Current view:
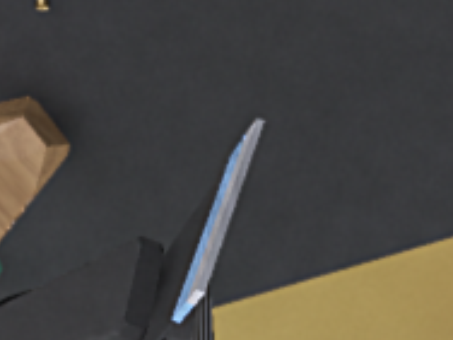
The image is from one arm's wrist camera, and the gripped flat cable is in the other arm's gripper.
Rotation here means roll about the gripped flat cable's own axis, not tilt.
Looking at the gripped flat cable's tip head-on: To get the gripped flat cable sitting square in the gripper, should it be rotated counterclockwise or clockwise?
counterclockwise
